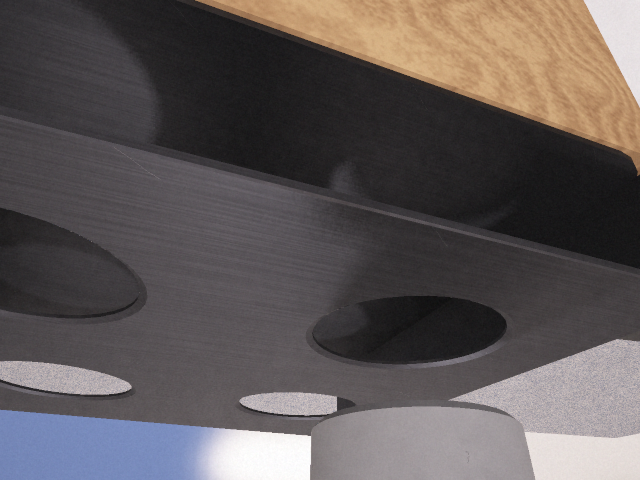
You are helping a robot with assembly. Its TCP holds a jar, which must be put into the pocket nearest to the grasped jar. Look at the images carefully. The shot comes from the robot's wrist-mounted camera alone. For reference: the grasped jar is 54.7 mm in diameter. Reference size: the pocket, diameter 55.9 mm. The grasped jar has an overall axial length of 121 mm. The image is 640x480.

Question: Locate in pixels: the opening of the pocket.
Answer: (406, 339)

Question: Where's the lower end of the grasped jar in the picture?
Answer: (413, 426)

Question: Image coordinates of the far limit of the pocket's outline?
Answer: (409, 367)

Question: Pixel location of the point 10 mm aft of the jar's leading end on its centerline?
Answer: (416, 467)

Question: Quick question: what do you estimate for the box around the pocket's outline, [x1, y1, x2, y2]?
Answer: [312, 299, 507, 367]

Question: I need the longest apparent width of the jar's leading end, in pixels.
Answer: 194 px

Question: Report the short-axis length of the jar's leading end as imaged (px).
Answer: 45 px

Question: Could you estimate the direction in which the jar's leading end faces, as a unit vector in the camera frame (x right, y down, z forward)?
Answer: [0.02, -0.82, 0.57]

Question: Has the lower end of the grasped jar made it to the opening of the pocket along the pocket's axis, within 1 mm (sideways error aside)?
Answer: no

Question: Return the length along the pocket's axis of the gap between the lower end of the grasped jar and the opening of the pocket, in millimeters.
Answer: 24 mm

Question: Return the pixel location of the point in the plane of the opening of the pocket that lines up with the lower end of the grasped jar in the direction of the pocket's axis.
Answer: (405, 340)

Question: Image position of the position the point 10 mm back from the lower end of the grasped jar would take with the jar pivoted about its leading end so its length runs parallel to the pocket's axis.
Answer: (416, 467)

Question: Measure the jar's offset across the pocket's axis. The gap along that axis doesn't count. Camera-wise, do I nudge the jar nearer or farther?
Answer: nearer

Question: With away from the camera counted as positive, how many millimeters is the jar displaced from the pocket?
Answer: 1 mm

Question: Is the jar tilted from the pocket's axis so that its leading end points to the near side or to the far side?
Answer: far side

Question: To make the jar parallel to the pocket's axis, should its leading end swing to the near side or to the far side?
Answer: near side
